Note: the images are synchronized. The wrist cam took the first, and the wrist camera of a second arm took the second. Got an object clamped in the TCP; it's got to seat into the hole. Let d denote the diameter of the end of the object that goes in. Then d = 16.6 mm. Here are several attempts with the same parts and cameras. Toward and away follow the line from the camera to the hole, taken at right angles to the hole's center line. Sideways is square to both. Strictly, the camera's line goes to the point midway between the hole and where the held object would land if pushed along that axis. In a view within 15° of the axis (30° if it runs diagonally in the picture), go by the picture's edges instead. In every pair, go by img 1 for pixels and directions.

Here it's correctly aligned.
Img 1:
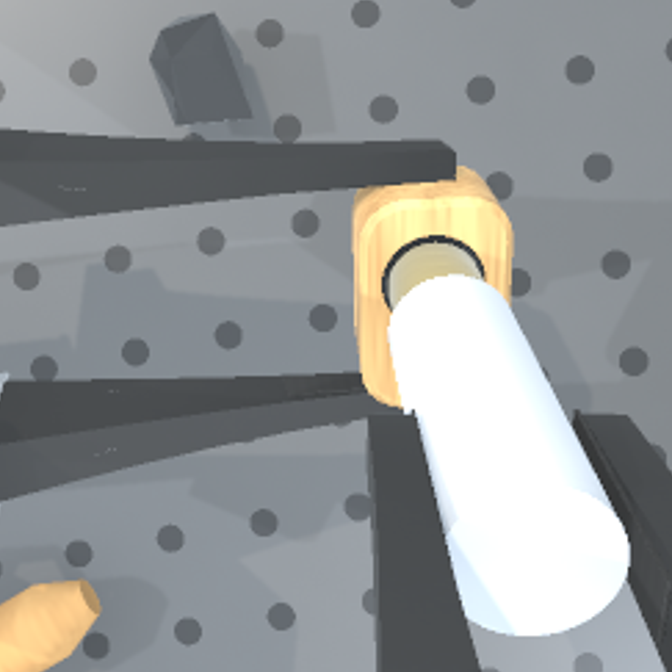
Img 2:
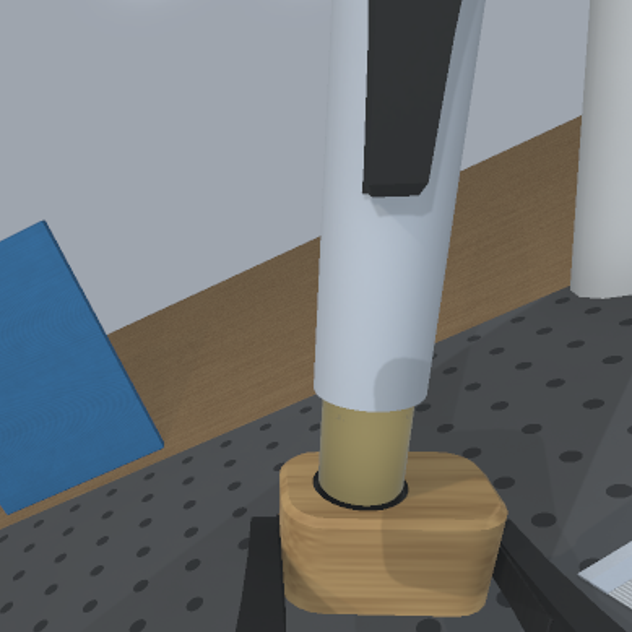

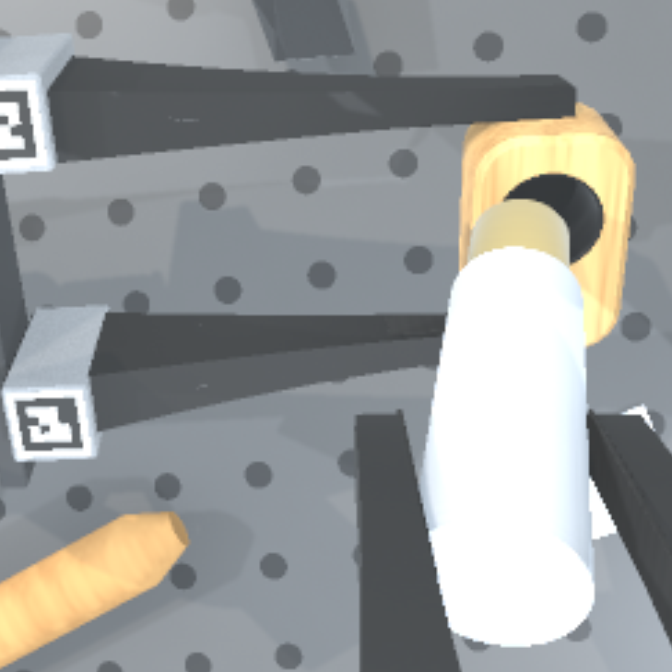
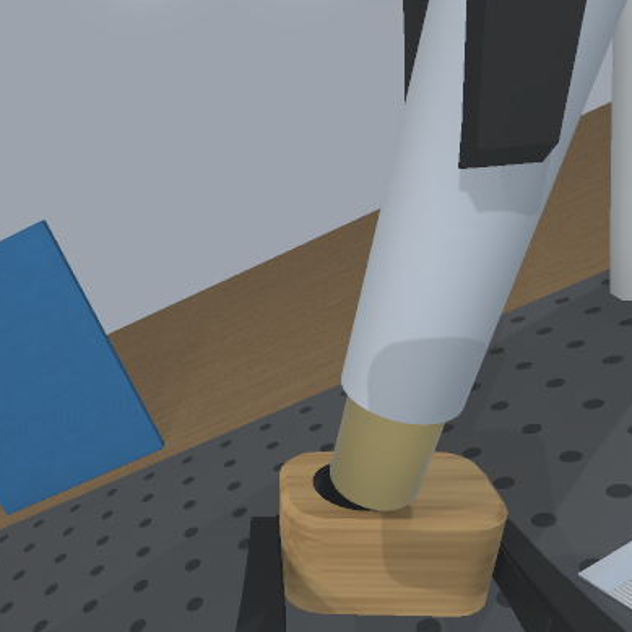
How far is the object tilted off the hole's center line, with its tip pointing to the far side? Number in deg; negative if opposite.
-2
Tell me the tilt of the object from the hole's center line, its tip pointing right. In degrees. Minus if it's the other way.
11
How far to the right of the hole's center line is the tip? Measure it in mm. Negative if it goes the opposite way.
-5.6
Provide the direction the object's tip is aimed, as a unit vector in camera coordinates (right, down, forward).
[0.28, -0.53, 0.80]

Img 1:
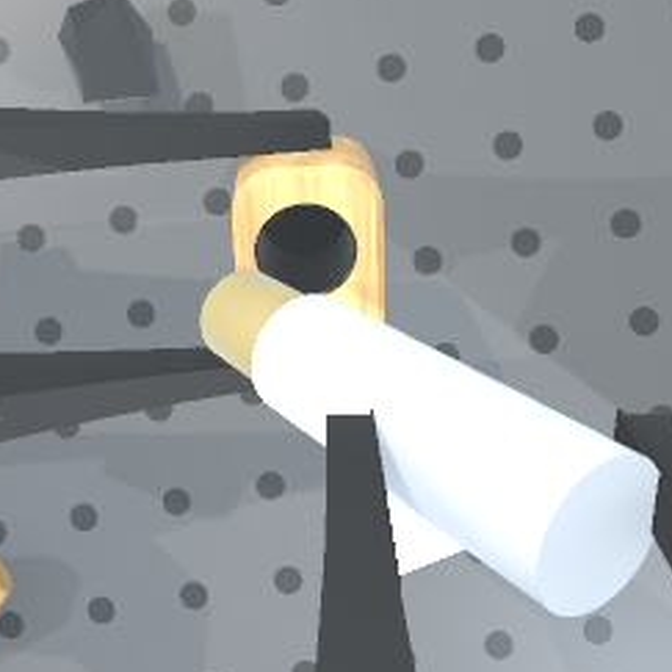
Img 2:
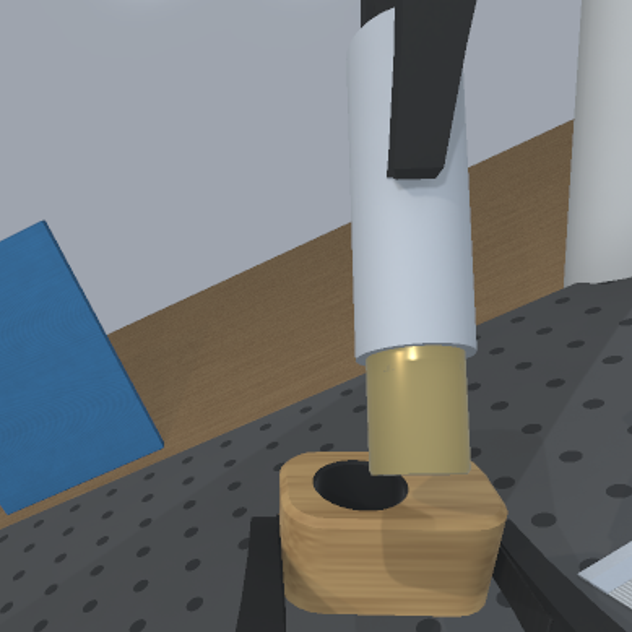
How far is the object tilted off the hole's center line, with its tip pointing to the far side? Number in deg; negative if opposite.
4
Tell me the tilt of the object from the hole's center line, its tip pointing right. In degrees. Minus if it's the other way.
-33
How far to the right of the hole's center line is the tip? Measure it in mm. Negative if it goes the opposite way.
-11.5
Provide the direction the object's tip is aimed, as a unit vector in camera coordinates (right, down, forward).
[-0.49, -0.29, 0.82]
